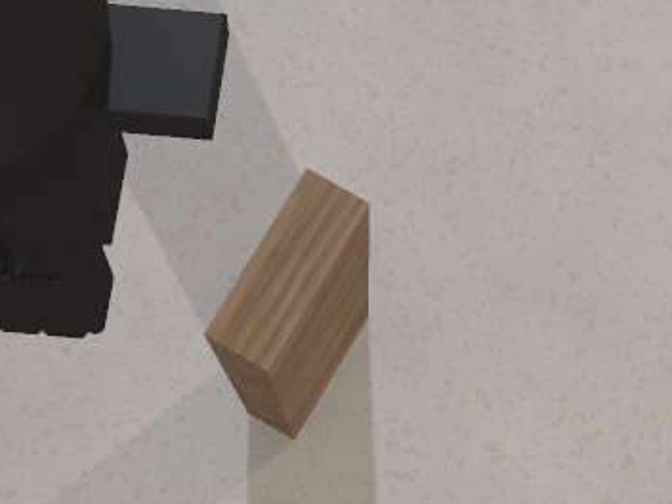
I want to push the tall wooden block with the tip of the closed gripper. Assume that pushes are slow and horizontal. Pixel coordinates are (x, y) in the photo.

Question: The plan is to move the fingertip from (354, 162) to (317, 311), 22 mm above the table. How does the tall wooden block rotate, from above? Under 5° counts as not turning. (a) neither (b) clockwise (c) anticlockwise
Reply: a
